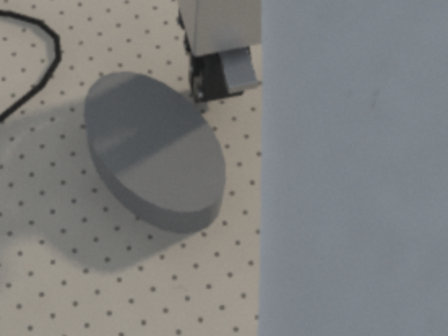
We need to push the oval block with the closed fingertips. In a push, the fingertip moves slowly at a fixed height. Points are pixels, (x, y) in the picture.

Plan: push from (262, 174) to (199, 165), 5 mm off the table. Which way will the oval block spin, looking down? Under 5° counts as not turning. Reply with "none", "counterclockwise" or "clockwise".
none
